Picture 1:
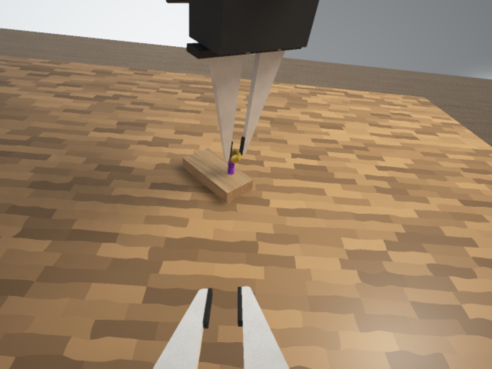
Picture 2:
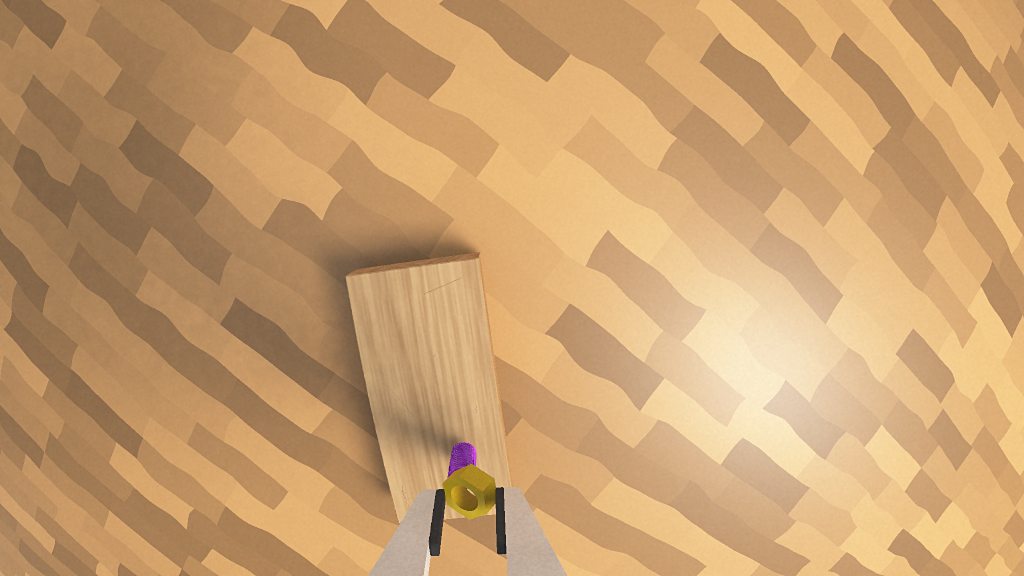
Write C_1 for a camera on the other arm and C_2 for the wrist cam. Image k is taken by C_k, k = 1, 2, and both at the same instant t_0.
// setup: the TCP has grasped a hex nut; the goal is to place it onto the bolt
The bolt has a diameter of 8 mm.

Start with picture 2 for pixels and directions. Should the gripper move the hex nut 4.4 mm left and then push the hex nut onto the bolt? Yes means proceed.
No. Tilt the hex nut's back end 27 degrees right and 11 degrees toward the camera, pivoting on its leading end. Then make that move, and slide it straight on.
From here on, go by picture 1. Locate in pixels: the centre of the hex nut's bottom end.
[235, 158]
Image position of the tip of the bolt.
[231, 161]
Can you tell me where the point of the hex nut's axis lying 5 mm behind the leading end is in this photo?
[234, 155]
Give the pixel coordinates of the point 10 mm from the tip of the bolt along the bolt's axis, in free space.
[232, 153]
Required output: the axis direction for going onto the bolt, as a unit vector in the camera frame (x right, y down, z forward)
[-0.10, 0.78, 0.62]
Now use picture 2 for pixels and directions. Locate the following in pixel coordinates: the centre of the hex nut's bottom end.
[476, 485]
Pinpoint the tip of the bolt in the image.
[461, 478]
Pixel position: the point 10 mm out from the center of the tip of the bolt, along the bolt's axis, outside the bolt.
[459, 497]
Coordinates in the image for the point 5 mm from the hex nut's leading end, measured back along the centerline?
[467, 495]
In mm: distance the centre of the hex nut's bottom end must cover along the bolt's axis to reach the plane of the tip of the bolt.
3.3 mm
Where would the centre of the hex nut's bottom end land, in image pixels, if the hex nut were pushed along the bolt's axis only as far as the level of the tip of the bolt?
[477, 479]
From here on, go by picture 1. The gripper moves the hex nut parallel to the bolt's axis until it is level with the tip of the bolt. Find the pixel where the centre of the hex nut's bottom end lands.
[235, 160]
